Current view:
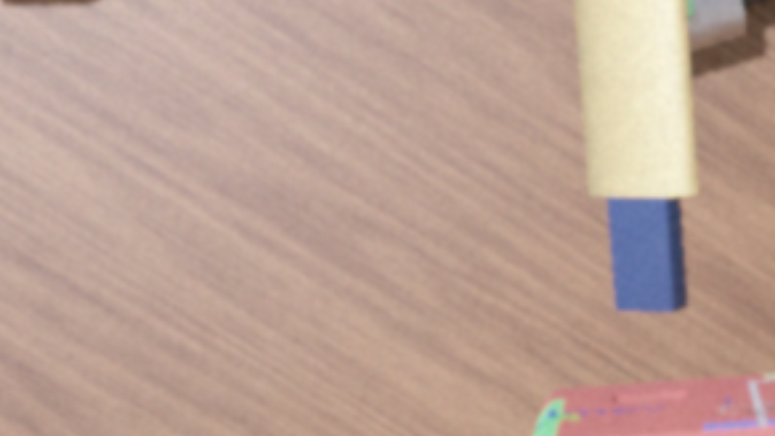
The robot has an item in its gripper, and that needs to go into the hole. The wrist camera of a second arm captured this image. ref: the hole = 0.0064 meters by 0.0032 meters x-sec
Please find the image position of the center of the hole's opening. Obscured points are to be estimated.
(650, 396)
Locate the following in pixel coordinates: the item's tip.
(651, 309)
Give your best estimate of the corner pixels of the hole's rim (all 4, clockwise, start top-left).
(612, 396), (688, 390), (688, 397), (611, 403)
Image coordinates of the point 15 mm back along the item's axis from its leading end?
(638, 131)
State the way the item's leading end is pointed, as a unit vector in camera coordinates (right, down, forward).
[0.05, 0.98, 0.19]
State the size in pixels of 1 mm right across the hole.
12.0
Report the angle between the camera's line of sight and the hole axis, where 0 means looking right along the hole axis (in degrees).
80
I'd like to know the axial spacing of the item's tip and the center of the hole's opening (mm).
7
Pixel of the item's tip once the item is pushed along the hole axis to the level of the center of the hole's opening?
(657, 389)
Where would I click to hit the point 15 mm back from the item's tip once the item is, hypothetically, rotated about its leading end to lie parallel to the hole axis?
(638, 131)
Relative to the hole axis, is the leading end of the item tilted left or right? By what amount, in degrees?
0°
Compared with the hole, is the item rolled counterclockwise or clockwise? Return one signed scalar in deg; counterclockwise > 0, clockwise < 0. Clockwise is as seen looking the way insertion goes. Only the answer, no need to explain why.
-31
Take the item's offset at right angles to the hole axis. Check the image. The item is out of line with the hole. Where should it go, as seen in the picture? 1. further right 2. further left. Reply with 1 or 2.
2
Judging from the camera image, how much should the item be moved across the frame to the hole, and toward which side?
1 mm toward the left
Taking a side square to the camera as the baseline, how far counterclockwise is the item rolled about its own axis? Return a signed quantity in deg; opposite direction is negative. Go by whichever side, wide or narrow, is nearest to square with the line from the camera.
-32
